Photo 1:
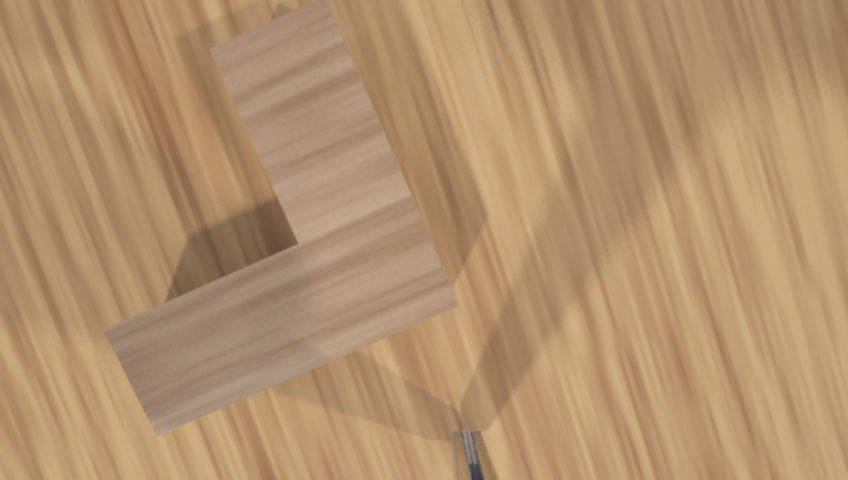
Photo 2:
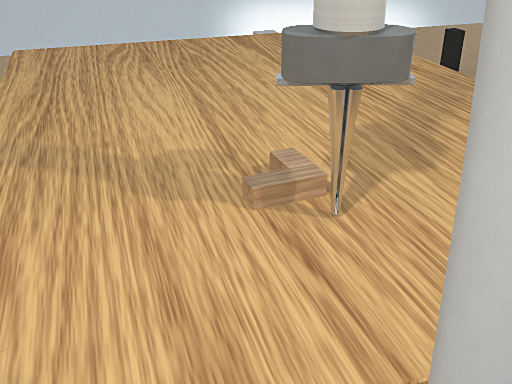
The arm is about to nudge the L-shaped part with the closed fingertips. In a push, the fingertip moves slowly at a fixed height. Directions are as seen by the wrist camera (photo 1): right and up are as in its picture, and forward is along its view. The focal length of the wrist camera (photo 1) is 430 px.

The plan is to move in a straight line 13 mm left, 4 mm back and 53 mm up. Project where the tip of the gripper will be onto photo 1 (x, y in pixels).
[414, 243]

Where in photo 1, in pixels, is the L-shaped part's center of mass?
[305, 241]

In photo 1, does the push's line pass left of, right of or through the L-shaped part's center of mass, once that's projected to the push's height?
Right of it

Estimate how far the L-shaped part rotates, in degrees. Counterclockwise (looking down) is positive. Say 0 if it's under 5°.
22
